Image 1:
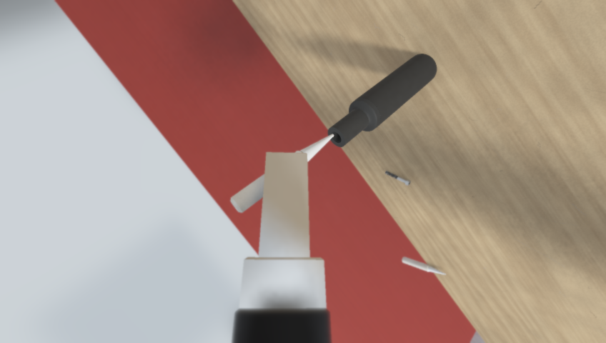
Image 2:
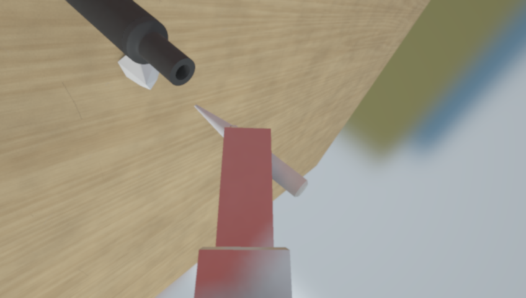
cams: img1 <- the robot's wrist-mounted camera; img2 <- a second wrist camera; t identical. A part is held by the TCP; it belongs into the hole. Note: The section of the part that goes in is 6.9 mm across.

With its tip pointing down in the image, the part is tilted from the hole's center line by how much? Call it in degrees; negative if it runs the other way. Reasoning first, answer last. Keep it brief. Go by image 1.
Tip at [332, 135]
50 mm back along its center line: [258, 189]
If it were straight, that would be at [261, 191]
The difference has a component of 3.7 px up in the image
At about 2.16 px/mm, that's 3.7 / 2.16 = 1.7 mm
Its tail end leans asin(1.7 / 50) = 2° that way, so its tip points down in the image
Answer: 2
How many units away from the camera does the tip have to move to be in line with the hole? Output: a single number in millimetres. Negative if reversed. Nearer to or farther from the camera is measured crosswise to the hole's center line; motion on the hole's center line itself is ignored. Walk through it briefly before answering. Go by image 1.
Image 1: tip at [332, 135], hole at [336, 137]
Image 2: tip at [195, 105], hole at [182, 72]
Let g be the gap along the axis, d the offset away from image 1's camera, and s the offset downward in image 1
s ≈ -2.2 mm
In image 1 it looks 0.6 mm out along the axis: 0.83 g + 0.56 d = 0.6
In image 2 it looks 13.5 mm out along the axis: 0.78 g - 0.42 d - 0.47 s = 13.5
Solving: g = 9.2 mm, d = -12.6 mm
Answer: 12.6
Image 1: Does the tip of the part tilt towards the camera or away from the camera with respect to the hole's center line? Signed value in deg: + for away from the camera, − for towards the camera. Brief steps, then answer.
If it were straight, the part would be seen about 56° from end-on
It's seen about 58° from end-on
Its tail end leans 58 - 56 = 2° away from the camera, so its tip points towards the camera
Answer: -2
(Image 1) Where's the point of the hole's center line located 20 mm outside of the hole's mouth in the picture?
[313, 155]
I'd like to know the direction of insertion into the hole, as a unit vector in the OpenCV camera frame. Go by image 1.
[0.71, -0.58, 0.39]
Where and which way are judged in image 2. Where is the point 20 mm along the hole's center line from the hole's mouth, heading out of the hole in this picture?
[213, 98]
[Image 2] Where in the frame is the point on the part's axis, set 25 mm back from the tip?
[234, 136]
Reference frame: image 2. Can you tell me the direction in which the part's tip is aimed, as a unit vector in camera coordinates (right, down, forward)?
[-0.75, -0.58, 0.31]
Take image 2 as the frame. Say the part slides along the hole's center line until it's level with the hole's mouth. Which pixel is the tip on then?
[183, 94]
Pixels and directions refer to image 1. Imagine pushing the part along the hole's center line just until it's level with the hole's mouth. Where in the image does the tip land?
[344, 126]
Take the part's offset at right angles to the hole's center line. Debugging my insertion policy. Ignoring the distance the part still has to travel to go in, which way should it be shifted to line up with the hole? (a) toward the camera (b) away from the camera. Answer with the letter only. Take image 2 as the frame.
a
